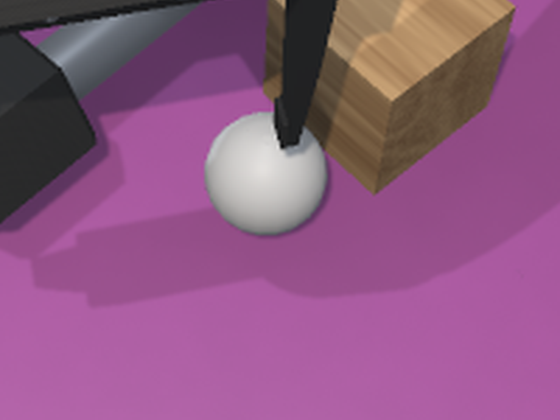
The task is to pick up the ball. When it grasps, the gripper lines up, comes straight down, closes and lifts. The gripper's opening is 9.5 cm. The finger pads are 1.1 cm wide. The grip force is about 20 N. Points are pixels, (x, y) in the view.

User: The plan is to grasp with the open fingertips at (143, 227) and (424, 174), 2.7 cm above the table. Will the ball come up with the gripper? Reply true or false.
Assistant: false
